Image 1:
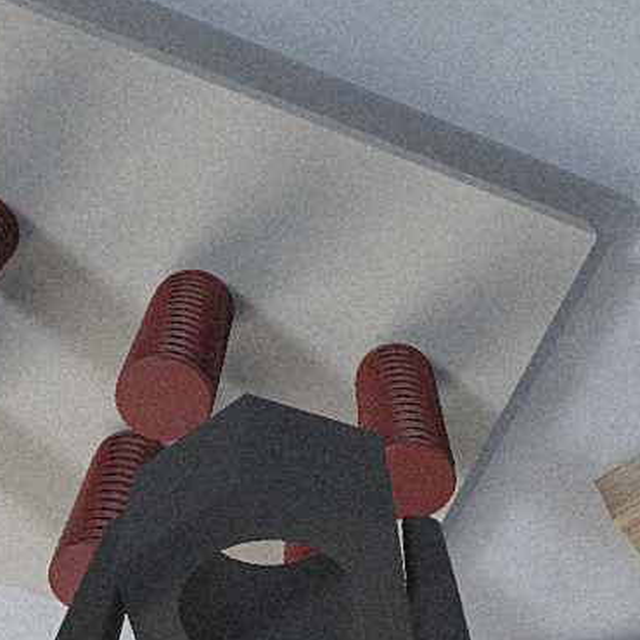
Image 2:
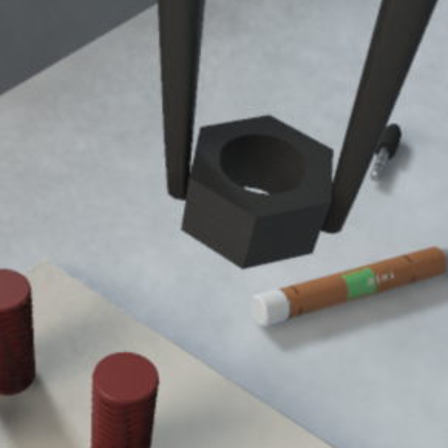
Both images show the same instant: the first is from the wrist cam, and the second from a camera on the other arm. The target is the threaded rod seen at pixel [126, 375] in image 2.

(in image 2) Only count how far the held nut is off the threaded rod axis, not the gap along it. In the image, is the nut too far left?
No
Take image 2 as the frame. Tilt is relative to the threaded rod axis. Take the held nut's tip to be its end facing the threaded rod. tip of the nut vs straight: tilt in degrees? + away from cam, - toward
+4.5°
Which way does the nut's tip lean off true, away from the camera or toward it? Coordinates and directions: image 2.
Away
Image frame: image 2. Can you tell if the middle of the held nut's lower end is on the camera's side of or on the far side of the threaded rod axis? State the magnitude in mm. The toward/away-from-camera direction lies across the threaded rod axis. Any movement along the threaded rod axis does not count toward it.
far side, 14.4 mm
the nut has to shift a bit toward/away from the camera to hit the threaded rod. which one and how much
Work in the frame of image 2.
toward, 14.4 mm
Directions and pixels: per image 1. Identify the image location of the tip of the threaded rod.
(163, 400)
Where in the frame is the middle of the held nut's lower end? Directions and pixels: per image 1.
(270, 506)
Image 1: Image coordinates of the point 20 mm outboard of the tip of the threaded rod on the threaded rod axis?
(148, 450)
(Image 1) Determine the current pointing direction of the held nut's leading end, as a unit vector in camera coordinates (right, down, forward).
[-0.06, -0.43, 0.90]
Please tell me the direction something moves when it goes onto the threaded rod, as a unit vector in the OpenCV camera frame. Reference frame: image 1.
[-0.02, -0.36, 0.93]
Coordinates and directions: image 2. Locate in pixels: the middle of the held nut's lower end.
(249, 216)
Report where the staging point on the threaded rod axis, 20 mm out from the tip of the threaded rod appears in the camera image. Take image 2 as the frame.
(129, 337)
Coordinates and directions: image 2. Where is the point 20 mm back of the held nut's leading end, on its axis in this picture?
(263, 164)
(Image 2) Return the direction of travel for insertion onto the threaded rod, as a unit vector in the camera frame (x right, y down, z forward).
[-0.05, 0.67, 0.74]
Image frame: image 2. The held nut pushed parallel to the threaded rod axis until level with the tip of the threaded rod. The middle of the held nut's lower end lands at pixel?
(220, 357)
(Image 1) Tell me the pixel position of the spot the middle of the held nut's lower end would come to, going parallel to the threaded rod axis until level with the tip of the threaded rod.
(286, 324)
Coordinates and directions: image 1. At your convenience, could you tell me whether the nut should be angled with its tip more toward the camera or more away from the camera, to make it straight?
Away
